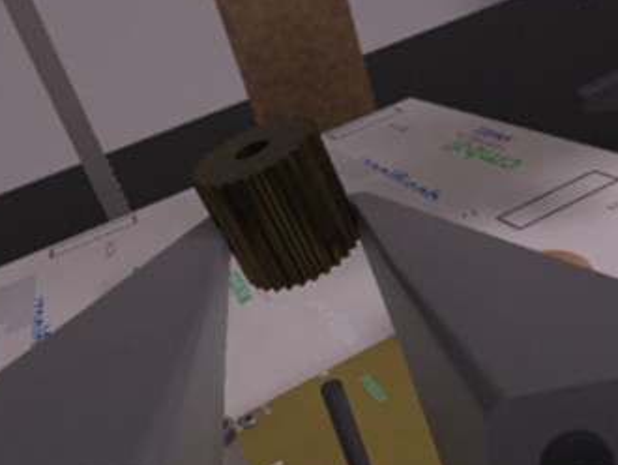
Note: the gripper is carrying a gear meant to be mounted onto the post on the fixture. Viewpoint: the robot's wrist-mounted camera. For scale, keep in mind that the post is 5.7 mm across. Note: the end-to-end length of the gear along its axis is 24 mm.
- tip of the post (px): (331, 387)
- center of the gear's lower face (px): (303, 250)
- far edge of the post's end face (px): (328, 380)
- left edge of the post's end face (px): (320, 391)
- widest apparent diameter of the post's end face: 24 px
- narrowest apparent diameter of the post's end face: 15 px
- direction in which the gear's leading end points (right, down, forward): [0.38, 0.80, 0.46]
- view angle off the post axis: 51°
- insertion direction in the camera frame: [0.27, 0.87, 0.42]
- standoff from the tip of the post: 40.6 mm
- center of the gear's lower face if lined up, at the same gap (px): (278, 242)
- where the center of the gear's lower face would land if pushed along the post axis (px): (355, 401)

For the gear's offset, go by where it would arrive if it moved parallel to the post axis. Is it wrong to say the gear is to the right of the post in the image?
No

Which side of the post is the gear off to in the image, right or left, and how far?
Right, 4.2 mm

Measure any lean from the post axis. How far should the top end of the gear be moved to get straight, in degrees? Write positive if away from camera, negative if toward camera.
+2°

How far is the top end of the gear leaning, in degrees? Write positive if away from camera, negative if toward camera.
-2°

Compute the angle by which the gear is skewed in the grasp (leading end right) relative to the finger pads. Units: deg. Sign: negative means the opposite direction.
16

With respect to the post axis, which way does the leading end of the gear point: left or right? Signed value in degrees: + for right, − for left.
7

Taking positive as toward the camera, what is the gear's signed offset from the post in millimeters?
+7.6 mm
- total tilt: 7°
